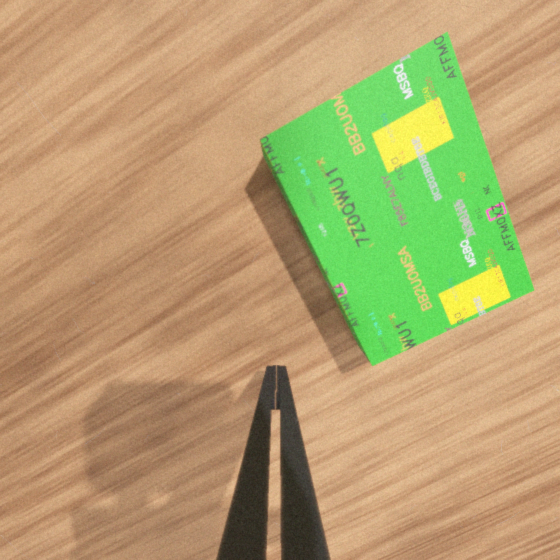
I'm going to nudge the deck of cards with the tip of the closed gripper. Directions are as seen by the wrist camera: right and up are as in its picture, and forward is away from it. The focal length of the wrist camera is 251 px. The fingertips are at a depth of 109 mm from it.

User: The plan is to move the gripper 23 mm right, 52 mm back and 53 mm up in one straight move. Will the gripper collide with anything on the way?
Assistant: No
